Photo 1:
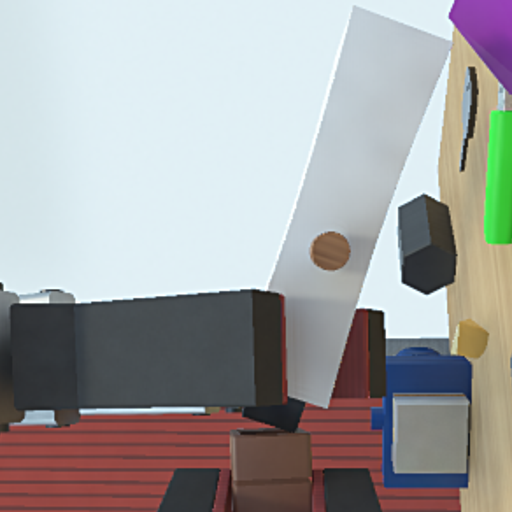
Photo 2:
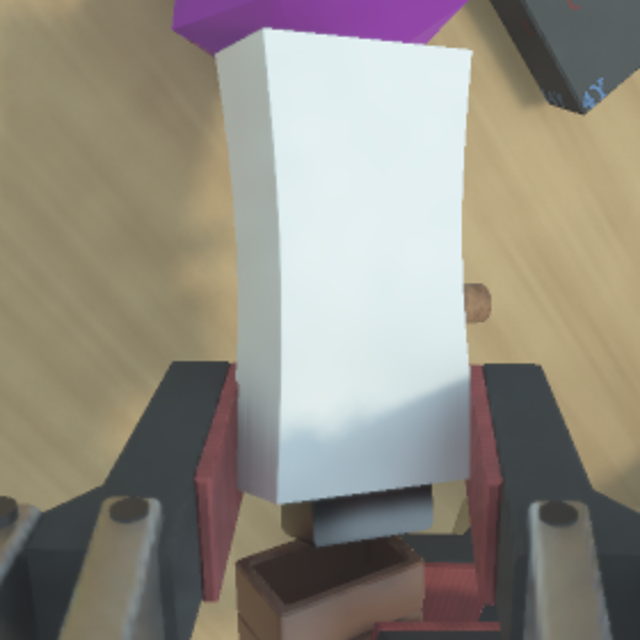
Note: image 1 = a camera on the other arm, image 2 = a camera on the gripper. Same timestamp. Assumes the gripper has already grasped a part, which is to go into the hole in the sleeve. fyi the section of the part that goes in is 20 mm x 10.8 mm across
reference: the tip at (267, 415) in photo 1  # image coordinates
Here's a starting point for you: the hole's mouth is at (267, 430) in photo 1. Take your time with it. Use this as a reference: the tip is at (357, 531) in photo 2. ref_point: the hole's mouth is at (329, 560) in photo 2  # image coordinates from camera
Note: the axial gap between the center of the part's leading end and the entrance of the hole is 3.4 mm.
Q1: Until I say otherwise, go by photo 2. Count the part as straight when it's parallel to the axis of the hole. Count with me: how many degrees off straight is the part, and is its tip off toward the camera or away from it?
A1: 21.9 degrees, toward the camera.

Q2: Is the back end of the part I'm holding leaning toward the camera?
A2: No.

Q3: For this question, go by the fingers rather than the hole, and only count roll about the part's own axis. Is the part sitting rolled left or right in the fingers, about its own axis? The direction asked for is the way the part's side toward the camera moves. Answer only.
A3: Right

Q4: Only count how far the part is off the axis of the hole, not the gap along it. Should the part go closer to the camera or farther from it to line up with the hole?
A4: Closer

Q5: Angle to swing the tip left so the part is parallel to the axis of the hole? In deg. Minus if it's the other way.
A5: 1.4

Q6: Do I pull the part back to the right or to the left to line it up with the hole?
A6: left

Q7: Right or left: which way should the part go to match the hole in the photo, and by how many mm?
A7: Left, 4 mm
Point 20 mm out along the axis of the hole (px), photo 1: (263, 332)
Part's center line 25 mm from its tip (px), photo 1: (308, 293)
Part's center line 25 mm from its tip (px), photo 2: (353, 363)
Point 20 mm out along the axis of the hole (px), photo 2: (328, 442)
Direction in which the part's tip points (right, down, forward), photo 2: [0.03, 1.00, 0.02]
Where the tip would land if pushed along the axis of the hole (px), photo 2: (357, 550)
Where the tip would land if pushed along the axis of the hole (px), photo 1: (268, 432)

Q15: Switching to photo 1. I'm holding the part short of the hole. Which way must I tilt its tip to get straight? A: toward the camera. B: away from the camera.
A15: A

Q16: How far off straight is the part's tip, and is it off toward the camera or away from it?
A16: 9.2°, away from the camera
